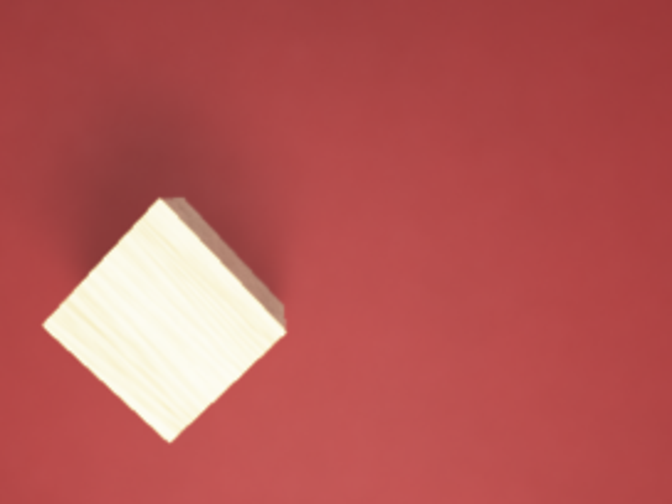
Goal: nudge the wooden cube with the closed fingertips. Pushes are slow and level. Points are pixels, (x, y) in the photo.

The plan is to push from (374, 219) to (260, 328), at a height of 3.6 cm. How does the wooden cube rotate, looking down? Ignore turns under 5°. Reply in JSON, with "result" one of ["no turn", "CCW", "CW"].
{"result": "CW"}
